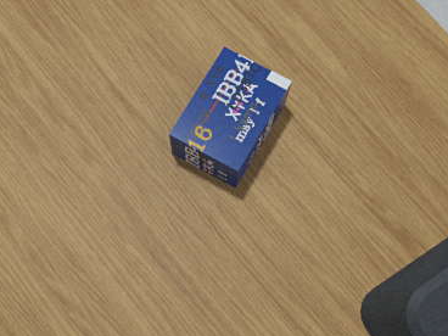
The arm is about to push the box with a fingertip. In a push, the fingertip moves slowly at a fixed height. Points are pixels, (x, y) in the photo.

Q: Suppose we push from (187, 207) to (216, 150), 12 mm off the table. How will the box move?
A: It slides along with almost no turn.
